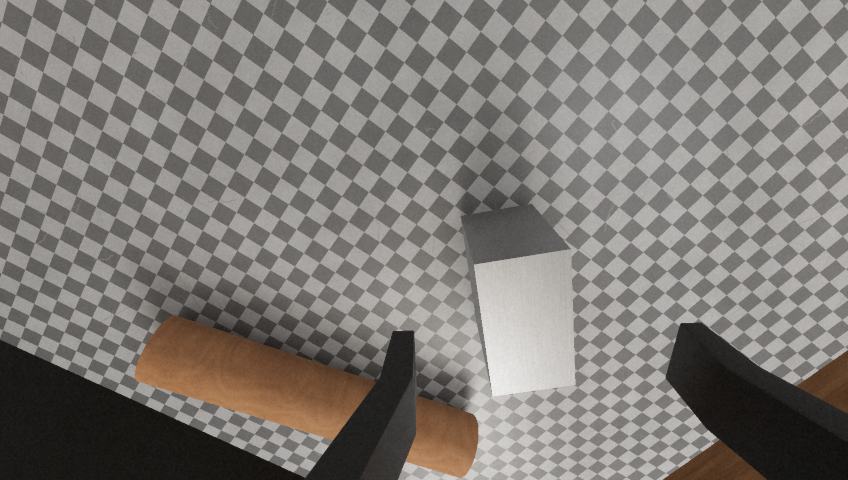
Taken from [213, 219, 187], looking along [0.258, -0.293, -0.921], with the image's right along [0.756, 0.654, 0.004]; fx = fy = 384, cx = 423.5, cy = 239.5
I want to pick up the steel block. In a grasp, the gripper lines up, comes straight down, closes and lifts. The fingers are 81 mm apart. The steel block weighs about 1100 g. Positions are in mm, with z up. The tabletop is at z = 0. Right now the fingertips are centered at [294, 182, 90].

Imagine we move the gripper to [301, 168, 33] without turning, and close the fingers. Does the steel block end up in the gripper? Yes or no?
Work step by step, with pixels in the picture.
Open fingertips: [408, 302] and [581, 297]
Their height above the table: 33 mm
Way in: clear.
The fingers overlap it by 24 mm from their tips.
Width at the pads: 37 mm
Once gripped, the pads press on it head-on.
Weight: about 1100 g
Center of mass: [513, 293], 1 mm horizontally from the middle of where it's gripped
The pads can hold that.
Answer: Yes

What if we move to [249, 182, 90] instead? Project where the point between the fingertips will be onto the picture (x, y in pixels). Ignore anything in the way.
[435, 271]

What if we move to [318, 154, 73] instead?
[518, 401]

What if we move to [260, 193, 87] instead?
[487, 265]

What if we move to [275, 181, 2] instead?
[465, 223]
